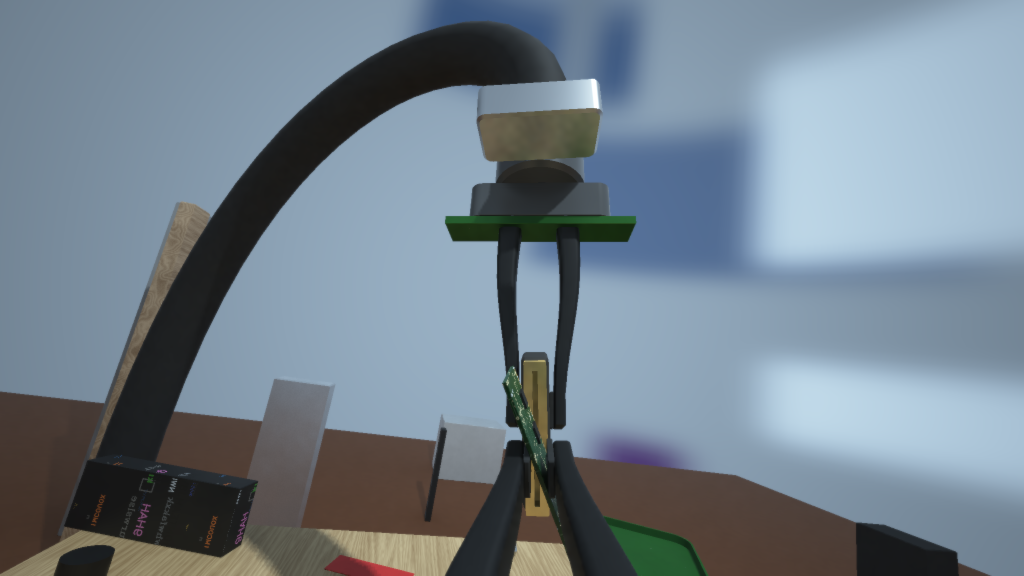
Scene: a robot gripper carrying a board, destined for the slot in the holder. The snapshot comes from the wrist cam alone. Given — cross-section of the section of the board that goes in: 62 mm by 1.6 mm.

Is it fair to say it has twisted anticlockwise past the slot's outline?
Yes
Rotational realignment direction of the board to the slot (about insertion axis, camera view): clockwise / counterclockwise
clockwise
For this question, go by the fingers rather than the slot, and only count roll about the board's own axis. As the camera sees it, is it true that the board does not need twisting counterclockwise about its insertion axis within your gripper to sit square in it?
Yes
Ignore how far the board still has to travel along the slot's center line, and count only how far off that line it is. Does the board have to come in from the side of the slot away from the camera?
No
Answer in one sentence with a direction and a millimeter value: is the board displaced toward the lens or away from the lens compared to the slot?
It is displaced 7 mm toward the lens.
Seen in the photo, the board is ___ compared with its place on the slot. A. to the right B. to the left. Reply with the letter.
A
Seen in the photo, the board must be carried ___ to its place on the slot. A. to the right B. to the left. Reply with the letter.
B
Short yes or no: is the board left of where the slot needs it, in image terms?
No
